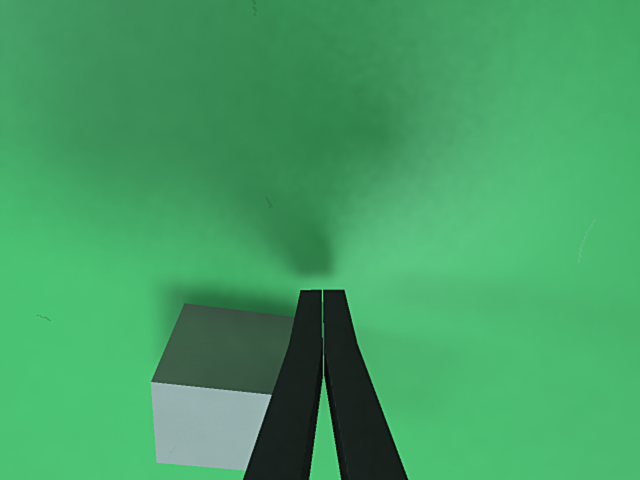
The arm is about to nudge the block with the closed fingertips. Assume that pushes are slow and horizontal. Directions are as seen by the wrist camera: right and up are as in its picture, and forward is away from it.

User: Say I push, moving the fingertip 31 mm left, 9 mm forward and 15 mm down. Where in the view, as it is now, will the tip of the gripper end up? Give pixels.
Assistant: [223, 349]

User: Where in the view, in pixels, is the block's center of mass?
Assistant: [238, 388]

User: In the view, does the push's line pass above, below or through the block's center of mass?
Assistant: Above it

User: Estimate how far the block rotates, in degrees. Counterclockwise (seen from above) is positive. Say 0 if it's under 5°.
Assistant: 11

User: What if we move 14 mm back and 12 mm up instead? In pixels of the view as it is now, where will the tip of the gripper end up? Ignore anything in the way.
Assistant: [323, 264]
